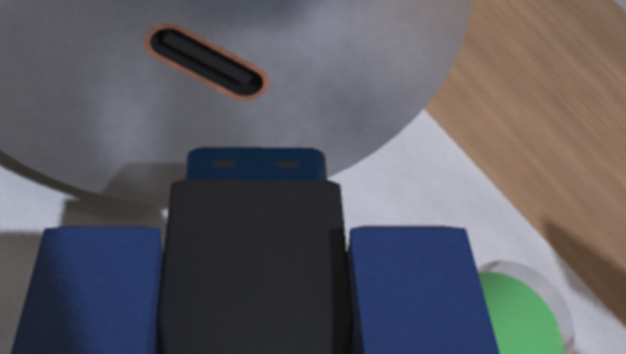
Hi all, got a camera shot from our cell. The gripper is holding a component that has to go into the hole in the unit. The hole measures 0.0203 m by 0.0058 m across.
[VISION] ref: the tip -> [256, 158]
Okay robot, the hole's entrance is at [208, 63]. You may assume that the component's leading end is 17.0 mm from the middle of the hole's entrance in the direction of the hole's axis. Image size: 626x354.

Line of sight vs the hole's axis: 41°
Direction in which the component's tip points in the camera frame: [0.01, -0.60, 0.80]
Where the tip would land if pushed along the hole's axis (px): [253, 77]
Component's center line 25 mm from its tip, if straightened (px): [261, 321]
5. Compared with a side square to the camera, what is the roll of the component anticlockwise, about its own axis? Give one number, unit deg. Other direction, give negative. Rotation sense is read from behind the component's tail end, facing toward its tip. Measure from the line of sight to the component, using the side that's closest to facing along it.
0
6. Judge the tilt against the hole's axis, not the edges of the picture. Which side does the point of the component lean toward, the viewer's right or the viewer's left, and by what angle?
The viewer's right, 2°
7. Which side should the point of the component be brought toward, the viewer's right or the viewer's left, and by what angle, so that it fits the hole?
The viewer's left, 2°
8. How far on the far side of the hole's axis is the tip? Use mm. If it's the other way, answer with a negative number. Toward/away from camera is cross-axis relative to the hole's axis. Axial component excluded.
3.1
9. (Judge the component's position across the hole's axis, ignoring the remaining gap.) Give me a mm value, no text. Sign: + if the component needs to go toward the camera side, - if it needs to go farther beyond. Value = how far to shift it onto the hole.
3.1
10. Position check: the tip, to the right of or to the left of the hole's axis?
Right
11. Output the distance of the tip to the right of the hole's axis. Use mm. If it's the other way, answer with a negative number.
7.2
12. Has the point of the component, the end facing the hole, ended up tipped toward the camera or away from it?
Toward the camera
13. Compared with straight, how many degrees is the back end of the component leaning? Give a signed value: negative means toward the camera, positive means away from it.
+2°
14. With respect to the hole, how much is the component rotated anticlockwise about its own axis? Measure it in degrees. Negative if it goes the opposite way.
36
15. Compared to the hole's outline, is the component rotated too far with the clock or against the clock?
against
